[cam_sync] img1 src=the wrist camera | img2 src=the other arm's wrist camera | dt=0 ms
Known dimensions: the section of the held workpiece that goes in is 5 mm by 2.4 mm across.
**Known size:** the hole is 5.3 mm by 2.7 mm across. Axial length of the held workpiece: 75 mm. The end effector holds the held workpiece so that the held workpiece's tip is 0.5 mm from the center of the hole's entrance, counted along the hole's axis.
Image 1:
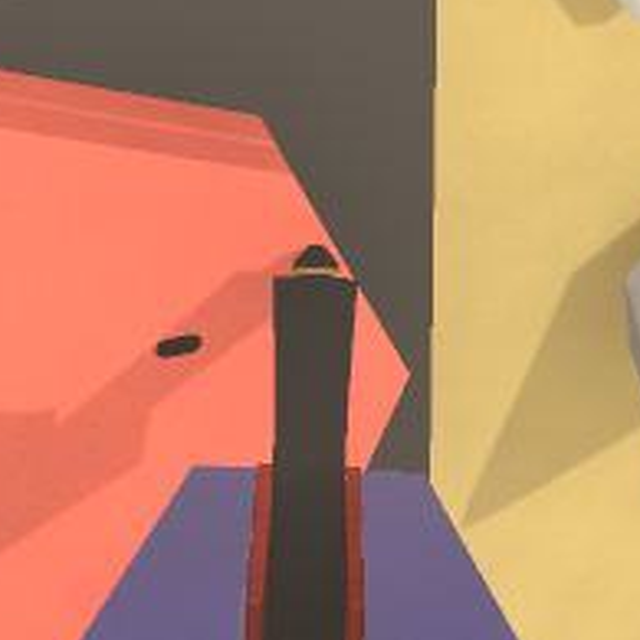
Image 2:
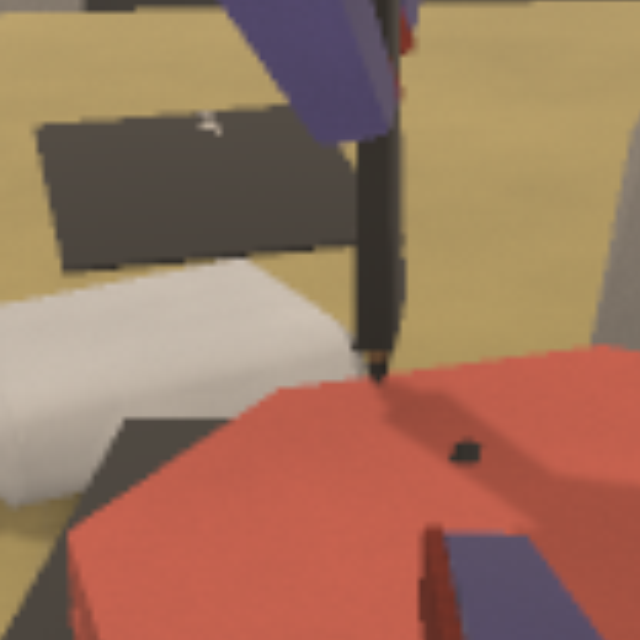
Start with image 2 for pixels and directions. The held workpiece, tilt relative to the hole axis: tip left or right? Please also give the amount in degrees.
2° left

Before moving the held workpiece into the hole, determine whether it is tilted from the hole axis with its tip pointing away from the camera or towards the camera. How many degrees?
20° away

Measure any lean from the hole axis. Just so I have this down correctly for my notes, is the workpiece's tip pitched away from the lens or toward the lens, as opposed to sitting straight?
Away

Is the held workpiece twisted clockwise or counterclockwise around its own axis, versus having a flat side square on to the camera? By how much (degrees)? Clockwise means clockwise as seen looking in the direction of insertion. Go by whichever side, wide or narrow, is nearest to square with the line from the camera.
Unclear from this view: somewhere between 51° clockwise and 5° counterclockwise. I'd look again from closer, or from another side.

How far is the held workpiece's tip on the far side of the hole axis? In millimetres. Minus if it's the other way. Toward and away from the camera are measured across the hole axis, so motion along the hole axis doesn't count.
16.7

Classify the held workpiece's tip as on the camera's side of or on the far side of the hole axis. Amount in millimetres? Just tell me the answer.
16.7 mm to the far side

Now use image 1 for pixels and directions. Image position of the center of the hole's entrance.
(178, 346)

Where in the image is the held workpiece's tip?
(316, 249)

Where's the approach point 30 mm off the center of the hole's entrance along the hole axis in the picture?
(258, 537)

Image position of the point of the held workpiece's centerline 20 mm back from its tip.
(312, 381)

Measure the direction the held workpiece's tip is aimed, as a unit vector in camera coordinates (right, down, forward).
[-0.03, -0.54, 0.84]

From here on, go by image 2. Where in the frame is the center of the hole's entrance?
(466, 453)

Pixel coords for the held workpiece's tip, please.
(379, 377)

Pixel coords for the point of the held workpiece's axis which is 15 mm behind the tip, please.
(379, 256)

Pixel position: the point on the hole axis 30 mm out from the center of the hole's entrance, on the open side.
(458, 130)

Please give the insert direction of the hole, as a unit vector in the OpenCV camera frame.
[0.03, 0.98, 0.18]

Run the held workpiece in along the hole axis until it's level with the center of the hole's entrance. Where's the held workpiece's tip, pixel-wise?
(379, 382)

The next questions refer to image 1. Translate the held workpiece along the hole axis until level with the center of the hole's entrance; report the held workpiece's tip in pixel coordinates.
(315, 246)

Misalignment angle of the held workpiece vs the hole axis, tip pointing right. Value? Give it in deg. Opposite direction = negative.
20

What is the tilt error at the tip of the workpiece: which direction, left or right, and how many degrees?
Right, 20°
